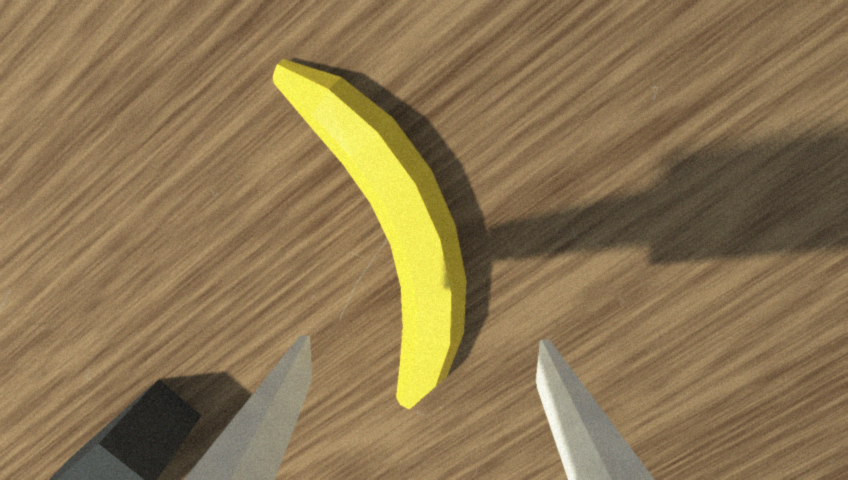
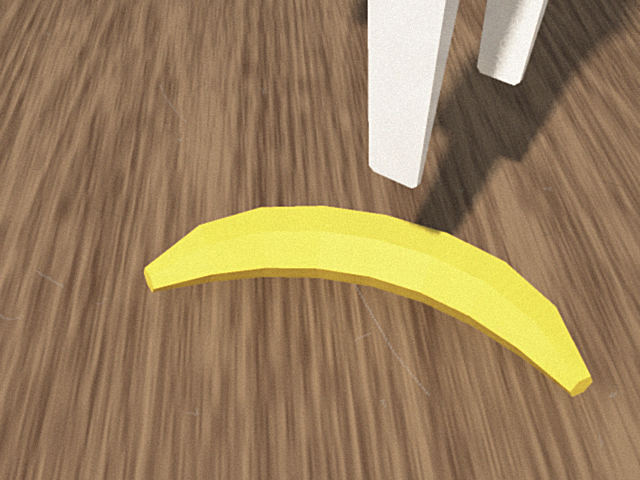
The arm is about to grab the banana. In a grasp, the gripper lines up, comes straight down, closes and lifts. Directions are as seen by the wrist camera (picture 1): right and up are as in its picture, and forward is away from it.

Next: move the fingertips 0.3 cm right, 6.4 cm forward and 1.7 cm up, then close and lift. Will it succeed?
Yes
